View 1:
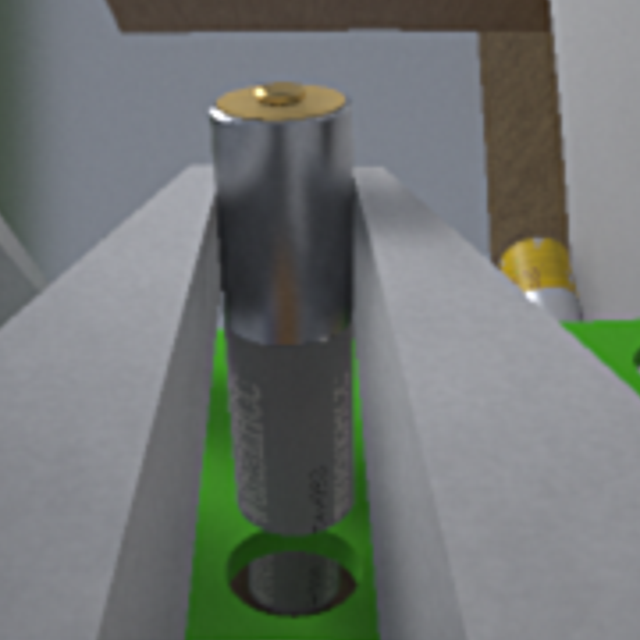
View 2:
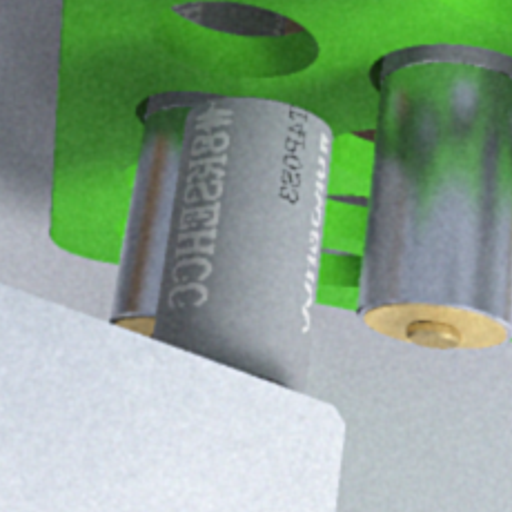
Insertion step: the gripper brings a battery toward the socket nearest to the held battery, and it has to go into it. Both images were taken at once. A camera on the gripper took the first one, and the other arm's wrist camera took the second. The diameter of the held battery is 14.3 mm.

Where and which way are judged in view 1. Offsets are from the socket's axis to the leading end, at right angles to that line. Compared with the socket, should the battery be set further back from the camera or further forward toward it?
Further forward

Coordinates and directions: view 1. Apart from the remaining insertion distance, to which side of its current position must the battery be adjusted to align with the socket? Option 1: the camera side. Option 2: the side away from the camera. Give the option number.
1
